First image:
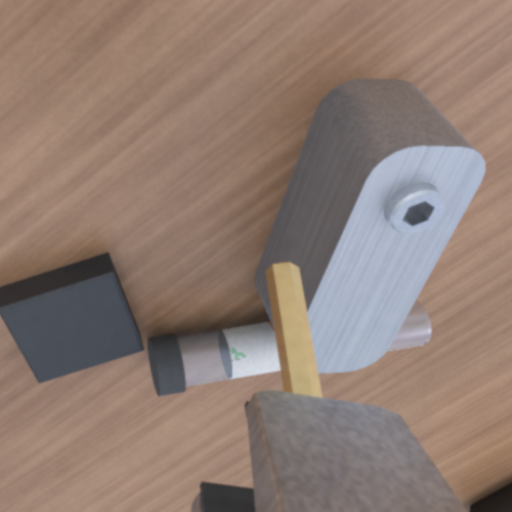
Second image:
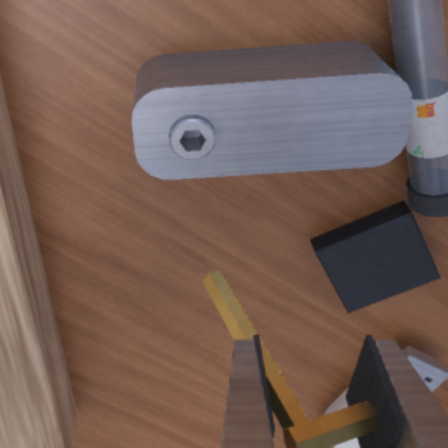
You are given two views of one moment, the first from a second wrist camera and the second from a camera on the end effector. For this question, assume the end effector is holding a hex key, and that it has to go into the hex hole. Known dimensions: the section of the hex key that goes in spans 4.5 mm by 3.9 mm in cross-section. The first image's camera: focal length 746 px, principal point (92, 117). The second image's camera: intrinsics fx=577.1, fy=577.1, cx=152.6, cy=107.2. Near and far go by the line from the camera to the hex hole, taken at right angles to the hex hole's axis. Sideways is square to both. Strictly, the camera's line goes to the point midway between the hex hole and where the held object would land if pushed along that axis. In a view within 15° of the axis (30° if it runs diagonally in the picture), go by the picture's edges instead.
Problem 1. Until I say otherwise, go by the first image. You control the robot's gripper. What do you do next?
Swing the hex key's tail end 16.9° right and 10.4° towards the camera, pivoting on its tip. Twist it 4.7° counterclockwise, as seen from its tail end. Move the hex key 20.6 mm right and 15.3 mm away from the camera. Then push it straight in.

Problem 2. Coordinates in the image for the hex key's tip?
(281, 267)

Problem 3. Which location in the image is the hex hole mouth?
(418, 213)

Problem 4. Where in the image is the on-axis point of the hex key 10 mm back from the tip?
(293, 338)

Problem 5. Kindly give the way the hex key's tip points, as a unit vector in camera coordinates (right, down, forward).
[0.00, -0.80, 0.61]

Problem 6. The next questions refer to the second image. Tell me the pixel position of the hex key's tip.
(212, 278)

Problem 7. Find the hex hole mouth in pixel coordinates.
(192, 140)

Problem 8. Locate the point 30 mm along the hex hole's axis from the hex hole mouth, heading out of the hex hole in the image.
(203, 240)

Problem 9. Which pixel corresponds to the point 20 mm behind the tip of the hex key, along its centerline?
(261, 364)

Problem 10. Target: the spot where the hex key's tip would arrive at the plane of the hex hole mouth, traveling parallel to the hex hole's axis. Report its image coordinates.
(209, 248)

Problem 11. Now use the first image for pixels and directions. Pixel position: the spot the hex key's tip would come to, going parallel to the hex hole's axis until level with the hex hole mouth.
(260, 223)
